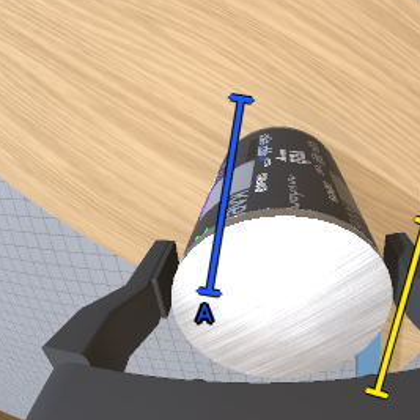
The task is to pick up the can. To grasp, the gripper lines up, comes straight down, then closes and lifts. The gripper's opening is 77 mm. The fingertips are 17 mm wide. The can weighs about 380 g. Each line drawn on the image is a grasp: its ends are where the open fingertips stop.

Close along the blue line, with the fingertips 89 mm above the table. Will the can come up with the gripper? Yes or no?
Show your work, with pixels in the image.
Open fingertips: (209, 292) and (241, 98)
Way in: a finger hits the can at (222, 336).
Answer: No
